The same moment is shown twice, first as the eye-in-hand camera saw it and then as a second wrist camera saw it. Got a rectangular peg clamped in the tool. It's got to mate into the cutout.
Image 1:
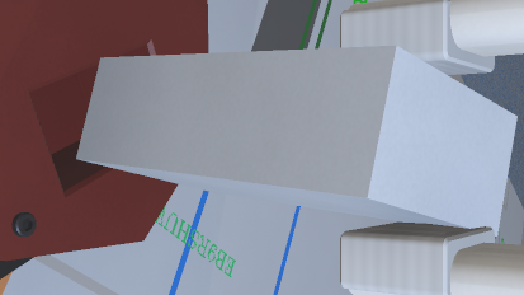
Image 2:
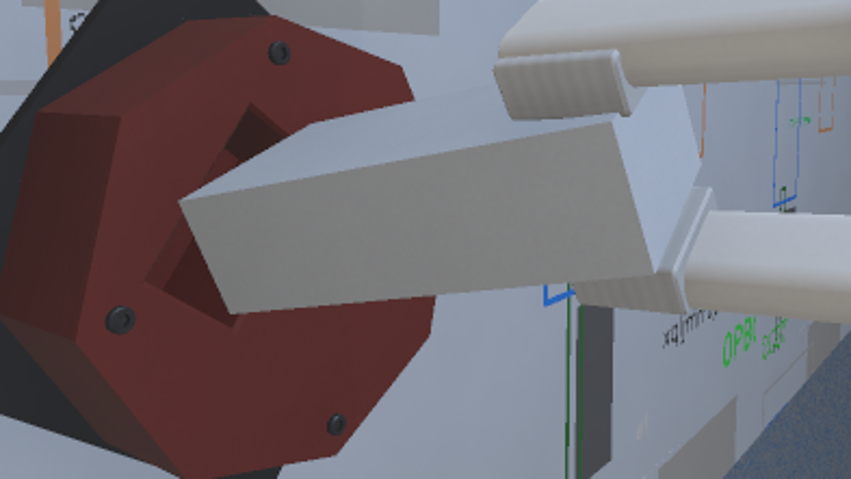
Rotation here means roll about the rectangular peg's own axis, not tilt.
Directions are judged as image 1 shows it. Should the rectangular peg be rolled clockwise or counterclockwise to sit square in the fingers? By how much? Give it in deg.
13° counterclockwise
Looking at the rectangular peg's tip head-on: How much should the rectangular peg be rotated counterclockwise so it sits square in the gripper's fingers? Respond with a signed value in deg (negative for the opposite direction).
-13
